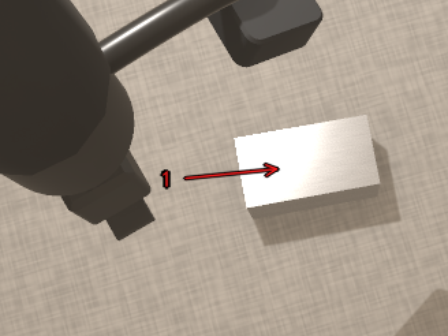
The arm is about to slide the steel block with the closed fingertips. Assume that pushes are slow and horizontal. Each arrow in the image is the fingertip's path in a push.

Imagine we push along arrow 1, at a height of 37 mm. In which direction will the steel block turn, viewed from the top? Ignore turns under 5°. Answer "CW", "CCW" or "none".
none

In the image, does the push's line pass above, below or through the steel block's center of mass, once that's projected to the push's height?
Through it

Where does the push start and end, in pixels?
From (185, 178) to (276, 169)
